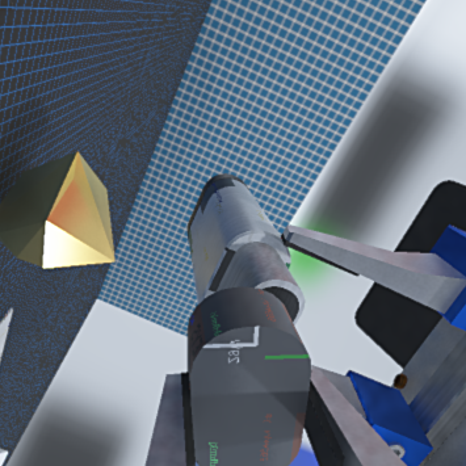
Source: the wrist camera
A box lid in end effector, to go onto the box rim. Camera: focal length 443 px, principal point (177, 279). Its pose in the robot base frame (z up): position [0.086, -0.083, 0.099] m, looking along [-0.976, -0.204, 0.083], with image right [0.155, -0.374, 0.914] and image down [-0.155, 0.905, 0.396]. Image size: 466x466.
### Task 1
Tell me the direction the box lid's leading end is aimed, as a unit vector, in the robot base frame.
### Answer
[-0.82, -0.56, -0.12]

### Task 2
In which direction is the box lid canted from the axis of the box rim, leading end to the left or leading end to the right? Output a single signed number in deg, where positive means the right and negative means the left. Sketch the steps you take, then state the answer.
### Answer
Leading end at (236, 362)
10 mm back along its center line: (245, 399)
If it were straight, that would be at (245, 399)
The difference has a component of 0.0 px to the left
At about 6.27 px/mm, that's 0.0 / 6.27 = 0.0 mm
Its rear end leans asin(0.0 / 10) = 0° that way
Final answer: 0

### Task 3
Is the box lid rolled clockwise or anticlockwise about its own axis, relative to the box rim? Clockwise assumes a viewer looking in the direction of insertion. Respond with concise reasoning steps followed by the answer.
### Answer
Across its leading end, its midline runs from (187, 363) to (286, 360)
Matched to the box rim, that would run from (191, 347) to (280, 376)
So it's rolled about 23° anticlockwise
Final answer: Anticlockwise

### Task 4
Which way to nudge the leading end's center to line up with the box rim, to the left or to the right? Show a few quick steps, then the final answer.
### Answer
Leading end at (236, 362), box rim at (260, 332)
Gap along the axis ≈ 11.4 mm
Pushed straight on, it lands at (228, 328)
Its miss has a component of 29.2 px to the left
Scale that way ≈ 4.94 px/mm
Offset = 29.2 / 4.94 = 5.9 mm
Final answer: Right

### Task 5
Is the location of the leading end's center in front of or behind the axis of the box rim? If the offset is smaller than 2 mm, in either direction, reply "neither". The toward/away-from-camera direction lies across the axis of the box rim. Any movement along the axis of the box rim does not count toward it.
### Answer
In front

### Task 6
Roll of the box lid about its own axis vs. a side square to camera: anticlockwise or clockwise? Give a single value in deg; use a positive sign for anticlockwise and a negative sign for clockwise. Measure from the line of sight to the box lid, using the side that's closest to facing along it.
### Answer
-14

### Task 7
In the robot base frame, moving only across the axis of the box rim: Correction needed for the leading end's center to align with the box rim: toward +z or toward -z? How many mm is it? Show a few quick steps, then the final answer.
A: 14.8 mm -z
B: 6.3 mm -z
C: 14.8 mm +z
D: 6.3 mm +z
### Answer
Move to the right ≈ 5.9 mm, along [0.30, -0.59, 0.75]
Move away from the viewer ≈ 2.9 mm, along [-0.49, 0.57, 0.65]
z: 5.9 × 0.75 + 2.9 × 0.65 = 6.3 mm
Final answer: D

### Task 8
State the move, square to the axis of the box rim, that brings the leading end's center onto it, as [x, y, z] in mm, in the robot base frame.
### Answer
[0.3, -1.8, 6.3]

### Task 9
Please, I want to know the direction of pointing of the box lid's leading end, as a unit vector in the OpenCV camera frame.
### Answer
[-0.02, -0.43, 0.90]
